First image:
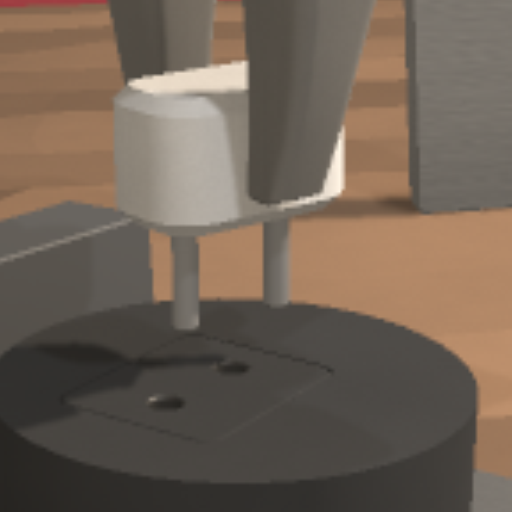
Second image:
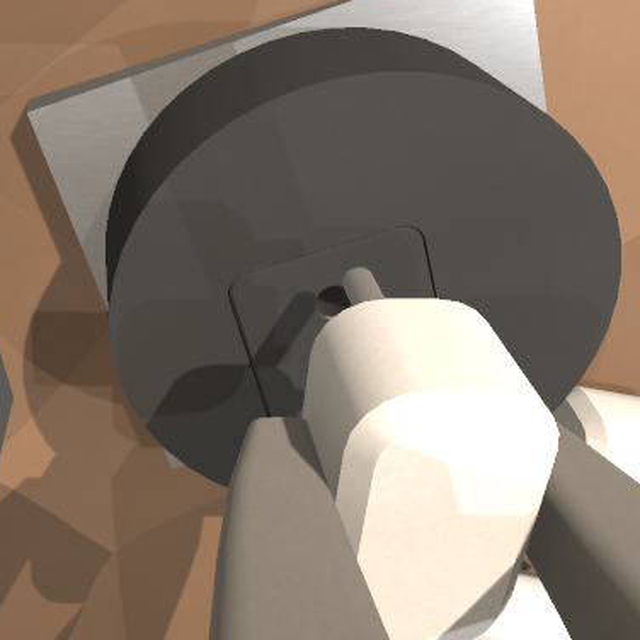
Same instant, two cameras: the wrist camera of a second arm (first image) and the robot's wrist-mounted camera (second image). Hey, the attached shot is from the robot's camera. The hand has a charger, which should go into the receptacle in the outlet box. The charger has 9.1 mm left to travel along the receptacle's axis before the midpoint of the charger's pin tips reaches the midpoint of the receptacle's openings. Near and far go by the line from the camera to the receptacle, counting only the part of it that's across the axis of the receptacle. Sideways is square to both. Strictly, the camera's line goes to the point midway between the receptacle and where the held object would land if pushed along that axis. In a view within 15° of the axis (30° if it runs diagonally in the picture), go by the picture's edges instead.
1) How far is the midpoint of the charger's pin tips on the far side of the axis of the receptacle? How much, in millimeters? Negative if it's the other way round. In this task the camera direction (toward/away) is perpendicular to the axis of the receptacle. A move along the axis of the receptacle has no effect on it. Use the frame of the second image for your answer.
-10
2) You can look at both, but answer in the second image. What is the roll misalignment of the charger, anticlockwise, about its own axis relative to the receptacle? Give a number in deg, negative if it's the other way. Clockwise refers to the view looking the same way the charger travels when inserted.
-19
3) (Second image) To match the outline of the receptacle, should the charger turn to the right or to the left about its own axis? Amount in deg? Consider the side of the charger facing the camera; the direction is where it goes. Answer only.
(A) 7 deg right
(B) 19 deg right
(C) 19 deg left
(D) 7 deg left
C
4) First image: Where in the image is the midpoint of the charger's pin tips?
(232, 315)
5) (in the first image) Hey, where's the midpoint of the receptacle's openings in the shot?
(199, 384)
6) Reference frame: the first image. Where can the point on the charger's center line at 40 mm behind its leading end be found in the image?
(230, 80)
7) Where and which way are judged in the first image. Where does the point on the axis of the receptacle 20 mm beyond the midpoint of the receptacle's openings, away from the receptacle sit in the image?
(200, 269)
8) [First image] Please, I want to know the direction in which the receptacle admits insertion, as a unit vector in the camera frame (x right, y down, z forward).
[-0.04, 0.95, 0.32]
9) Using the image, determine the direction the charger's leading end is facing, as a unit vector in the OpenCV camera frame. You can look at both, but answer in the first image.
[-0.01, 0.95, 0.31]
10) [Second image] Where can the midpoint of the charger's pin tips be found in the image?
(348, 333)
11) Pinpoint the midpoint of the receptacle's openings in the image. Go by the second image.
(346, 349)
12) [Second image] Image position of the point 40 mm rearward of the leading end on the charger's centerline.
(438, 541)
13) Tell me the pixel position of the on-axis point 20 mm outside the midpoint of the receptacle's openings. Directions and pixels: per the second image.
(384, 429)
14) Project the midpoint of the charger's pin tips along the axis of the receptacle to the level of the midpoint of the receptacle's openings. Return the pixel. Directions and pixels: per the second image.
(332, 301)
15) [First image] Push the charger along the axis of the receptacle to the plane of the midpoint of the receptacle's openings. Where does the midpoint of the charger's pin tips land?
(231, 366)
